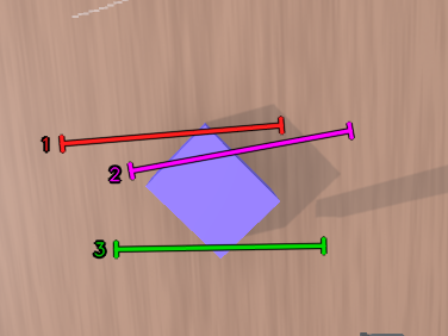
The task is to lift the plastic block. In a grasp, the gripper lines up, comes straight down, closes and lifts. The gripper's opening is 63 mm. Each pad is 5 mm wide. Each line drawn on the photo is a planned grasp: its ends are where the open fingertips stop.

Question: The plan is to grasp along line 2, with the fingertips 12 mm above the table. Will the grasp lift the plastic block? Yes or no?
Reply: No
